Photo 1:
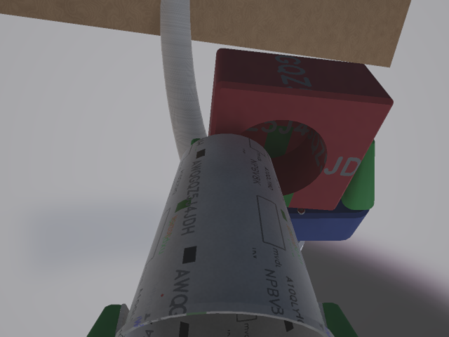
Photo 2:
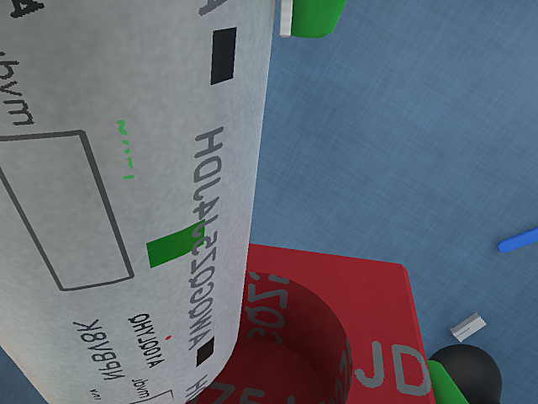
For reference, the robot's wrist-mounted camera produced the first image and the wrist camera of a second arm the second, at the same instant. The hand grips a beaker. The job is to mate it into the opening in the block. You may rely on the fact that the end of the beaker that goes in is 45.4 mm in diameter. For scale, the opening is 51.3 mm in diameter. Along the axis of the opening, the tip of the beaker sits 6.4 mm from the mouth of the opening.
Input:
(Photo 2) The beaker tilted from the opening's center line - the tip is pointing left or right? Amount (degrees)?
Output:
0°

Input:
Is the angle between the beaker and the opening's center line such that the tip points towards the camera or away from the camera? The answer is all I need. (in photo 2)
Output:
towards

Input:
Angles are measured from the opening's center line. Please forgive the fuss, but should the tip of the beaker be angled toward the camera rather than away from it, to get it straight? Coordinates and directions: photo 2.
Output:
No

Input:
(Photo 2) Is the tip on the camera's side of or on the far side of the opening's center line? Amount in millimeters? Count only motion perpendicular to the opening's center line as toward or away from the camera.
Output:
far side, 7 mm

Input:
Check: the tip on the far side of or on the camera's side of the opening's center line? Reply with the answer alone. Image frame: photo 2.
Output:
far side
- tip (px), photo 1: (225, 172)
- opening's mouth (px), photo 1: (275, 162)
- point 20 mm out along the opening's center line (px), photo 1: (280, 192)
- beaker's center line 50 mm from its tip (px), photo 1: (225, 263)
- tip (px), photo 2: (143, 325)
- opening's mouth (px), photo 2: (247, 347)
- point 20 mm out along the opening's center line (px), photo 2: (248, 291)
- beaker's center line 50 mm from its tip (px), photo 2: (94, 123)
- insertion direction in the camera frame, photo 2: [-0.04, 0.82, 0.57]
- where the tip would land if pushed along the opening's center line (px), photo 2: (147, 341)
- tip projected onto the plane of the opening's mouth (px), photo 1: (225, 163)

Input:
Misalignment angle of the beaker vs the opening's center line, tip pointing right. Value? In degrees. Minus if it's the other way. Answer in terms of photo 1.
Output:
1

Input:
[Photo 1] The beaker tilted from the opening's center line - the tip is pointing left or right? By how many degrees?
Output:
right, 1°

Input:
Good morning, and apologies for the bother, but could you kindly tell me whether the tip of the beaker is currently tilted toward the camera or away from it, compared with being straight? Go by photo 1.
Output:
Away

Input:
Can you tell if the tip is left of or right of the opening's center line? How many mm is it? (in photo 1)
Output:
left, 25 mm

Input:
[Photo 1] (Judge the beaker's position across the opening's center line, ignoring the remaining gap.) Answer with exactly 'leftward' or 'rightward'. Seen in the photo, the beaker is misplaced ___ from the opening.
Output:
leftward
